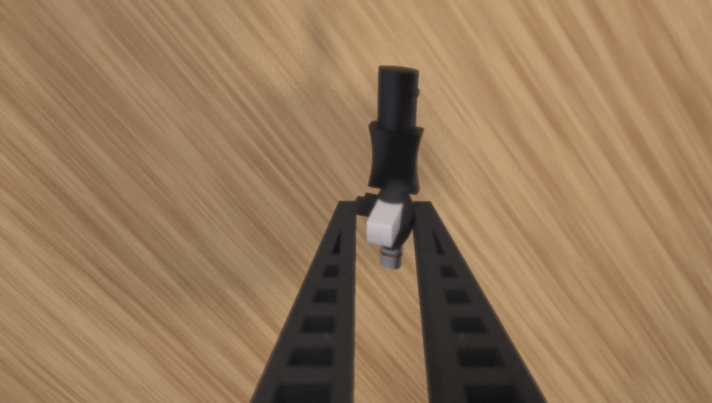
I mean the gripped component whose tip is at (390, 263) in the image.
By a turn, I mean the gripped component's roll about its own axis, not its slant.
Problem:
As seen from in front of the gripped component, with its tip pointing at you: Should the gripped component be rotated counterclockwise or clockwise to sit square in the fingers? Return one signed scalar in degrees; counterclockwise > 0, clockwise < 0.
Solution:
-18
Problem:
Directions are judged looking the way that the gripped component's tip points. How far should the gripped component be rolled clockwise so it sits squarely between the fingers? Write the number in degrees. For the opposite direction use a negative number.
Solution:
-18
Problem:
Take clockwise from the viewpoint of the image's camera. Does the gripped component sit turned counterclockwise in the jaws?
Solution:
no
